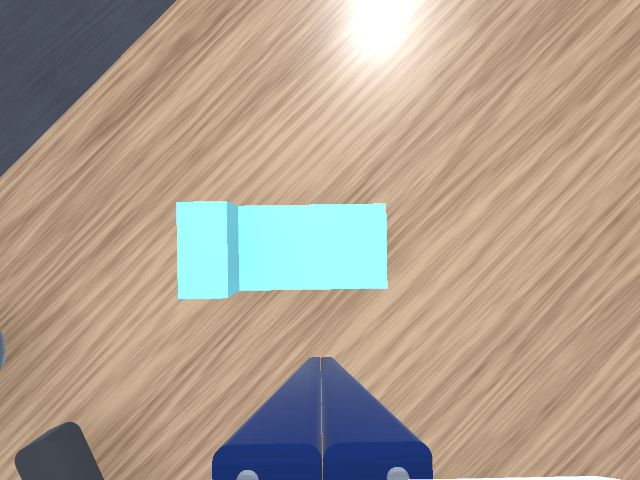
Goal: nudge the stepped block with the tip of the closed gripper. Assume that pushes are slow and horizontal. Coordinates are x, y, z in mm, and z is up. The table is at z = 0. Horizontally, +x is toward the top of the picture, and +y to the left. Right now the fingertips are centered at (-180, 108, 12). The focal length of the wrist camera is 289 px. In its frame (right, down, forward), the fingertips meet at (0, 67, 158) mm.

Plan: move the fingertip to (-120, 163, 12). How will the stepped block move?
It slides, and turns clockwise by about 25° (seen from above).
